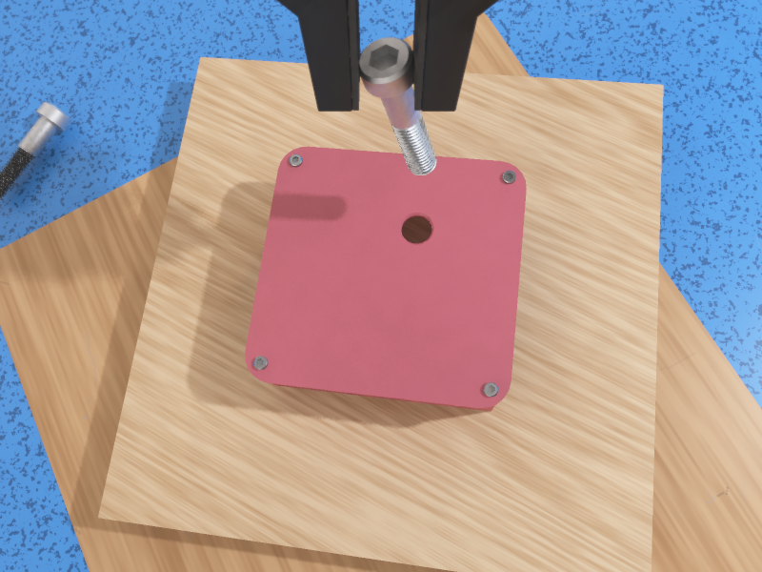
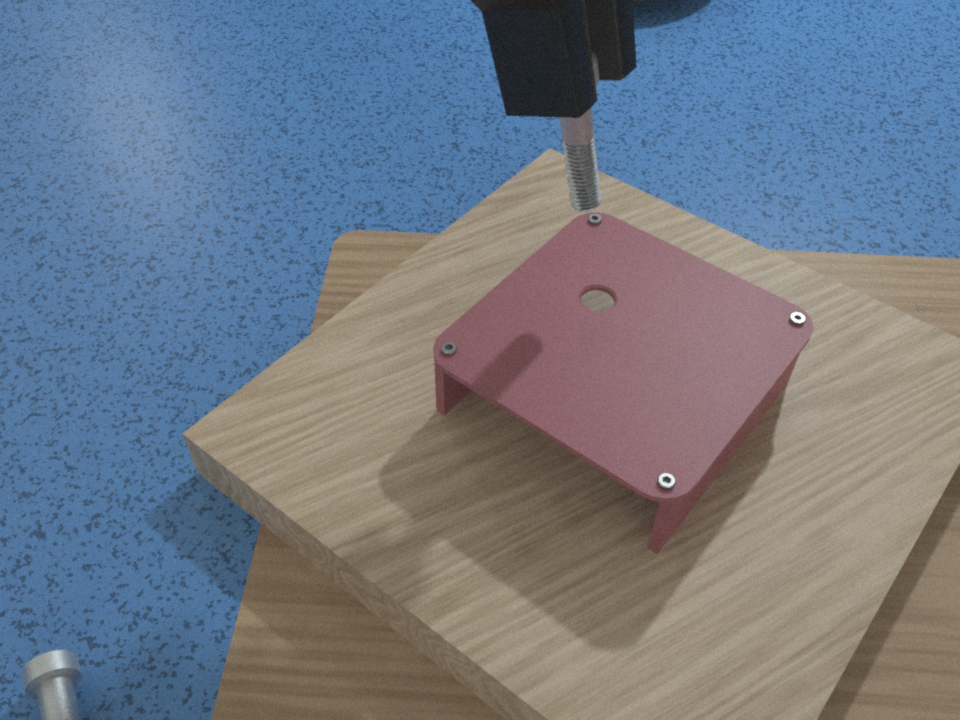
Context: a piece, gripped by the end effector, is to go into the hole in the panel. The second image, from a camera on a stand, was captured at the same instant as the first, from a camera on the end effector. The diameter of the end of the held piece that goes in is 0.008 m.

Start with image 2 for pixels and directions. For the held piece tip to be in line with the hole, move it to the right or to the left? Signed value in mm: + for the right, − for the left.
6.5
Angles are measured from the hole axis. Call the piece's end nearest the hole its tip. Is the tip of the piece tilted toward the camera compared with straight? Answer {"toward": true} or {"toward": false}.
{"toward": false}
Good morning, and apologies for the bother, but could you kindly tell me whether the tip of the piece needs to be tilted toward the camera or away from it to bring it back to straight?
Toward
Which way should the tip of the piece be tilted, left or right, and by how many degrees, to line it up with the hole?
Left, 10 degrees
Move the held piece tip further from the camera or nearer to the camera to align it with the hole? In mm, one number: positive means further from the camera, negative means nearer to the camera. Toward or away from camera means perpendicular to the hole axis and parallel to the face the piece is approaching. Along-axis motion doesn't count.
-5.8
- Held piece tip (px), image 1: [422, 163]
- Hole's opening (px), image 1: [416, 228]
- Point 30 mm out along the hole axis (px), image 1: [411, 188]
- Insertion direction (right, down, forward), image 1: [0.09, 0.27, 0.96]
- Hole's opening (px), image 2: [598, 297]
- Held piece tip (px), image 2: [585, 202]
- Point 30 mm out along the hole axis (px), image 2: [610, 211]
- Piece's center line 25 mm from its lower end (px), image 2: [576, 124]
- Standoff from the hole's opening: 27.6 mm
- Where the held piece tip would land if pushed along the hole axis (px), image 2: [576, 280]
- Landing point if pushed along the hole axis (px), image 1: [425, 203]
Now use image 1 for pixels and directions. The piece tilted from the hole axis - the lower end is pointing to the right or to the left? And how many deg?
Right, 9 degrees
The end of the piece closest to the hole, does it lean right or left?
It leans right.
